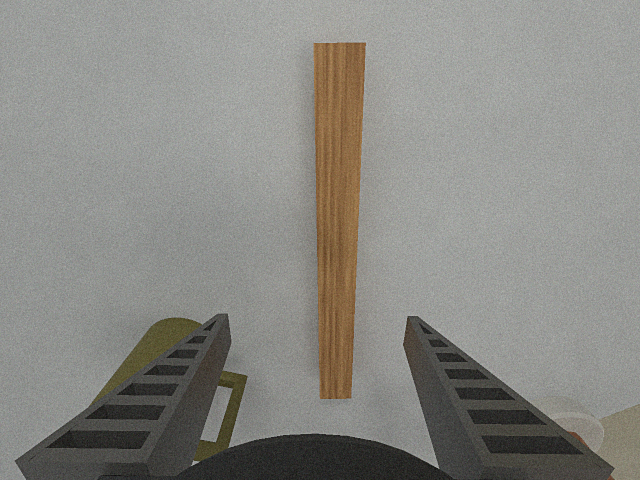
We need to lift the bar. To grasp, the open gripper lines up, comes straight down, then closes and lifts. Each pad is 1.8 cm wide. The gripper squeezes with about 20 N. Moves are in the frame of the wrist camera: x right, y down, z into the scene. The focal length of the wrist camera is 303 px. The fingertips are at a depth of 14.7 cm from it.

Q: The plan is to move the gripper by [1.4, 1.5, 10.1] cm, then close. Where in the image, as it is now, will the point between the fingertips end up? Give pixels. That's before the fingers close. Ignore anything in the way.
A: [335, 311]

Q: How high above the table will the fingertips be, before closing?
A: 0.7 cm

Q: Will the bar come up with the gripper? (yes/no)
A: yes

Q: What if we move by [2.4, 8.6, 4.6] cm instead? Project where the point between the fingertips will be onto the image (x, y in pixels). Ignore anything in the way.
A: [355, 443]

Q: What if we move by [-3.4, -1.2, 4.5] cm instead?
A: [264, 288]
